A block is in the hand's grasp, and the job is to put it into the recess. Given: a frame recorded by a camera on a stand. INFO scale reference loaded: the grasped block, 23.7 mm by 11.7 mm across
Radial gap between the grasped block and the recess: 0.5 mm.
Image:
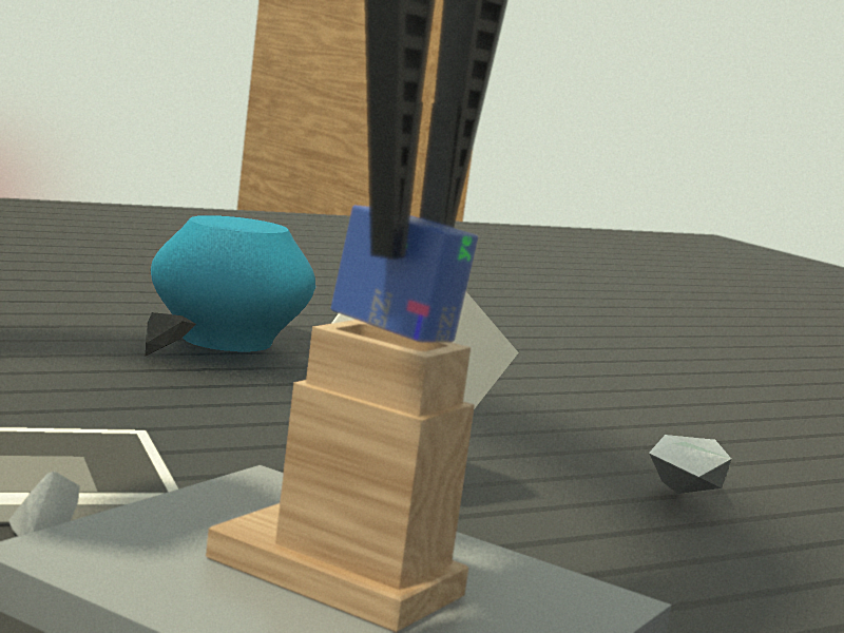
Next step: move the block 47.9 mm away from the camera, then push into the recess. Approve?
No. Tilt the block's back end 5° left, pivoting on its bottom. Twist it 6° counterclockwise, as seen from its back end. Then make that move, and push it straight in.
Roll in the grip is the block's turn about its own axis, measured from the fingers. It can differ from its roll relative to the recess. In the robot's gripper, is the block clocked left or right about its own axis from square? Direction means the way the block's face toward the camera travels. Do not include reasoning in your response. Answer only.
left
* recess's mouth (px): (391, 337)
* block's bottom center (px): (391, 326)
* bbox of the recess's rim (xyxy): [332, 323, 451, 352]
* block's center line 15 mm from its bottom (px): (408, 251)
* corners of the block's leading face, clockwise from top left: (327, 309), (365, 310), (456, 342), (420, 343)
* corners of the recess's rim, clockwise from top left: (332, 328), (363, 323), (451, 345), (422, 352)
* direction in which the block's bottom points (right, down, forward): [-0.22, 0.96, 0.15]
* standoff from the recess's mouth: 12.3 mm
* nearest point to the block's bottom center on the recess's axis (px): (398, 285)
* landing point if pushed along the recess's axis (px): (383, 386)
